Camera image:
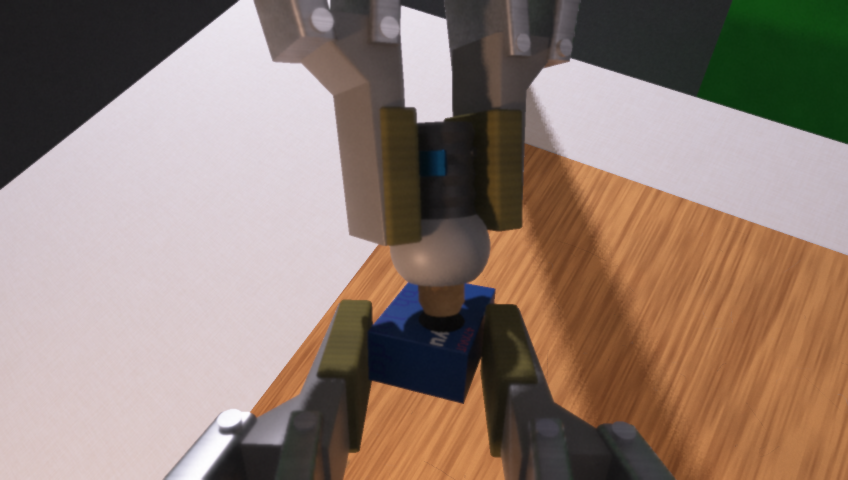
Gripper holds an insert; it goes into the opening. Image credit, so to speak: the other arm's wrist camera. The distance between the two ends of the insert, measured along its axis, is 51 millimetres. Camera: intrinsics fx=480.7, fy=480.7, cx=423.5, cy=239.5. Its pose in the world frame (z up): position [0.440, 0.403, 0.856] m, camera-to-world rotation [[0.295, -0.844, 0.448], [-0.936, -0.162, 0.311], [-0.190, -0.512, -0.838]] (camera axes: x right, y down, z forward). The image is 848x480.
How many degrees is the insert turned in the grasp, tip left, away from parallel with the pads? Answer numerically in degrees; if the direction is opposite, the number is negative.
0

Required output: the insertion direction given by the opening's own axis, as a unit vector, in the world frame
[-0.63, 0.00, -0.78]

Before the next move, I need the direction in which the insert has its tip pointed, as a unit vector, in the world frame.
[-0.75, -0.15, -0.65]

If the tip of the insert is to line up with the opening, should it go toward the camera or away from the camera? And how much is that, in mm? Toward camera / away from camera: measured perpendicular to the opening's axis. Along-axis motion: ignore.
0 mm

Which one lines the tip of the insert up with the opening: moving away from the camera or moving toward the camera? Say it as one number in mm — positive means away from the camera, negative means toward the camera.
0

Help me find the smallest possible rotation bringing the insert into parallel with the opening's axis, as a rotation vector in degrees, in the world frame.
[7, -10, -5]

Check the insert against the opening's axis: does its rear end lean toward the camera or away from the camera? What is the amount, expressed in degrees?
12° away

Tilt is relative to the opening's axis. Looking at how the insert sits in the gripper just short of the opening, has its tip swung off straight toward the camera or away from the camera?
Its tip has swung 12° toward the camera.

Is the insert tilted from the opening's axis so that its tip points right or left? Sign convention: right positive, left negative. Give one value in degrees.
5

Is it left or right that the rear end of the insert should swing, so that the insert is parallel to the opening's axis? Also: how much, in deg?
5° right
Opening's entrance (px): [441, 319]
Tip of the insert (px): [442, 310]
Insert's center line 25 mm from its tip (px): [439, 223]
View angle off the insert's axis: 72°
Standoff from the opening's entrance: 3 mm
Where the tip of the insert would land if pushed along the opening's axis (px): [441, 319]
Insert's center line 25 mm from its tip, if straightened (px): [446, 228]
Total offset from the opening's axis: 0 mm
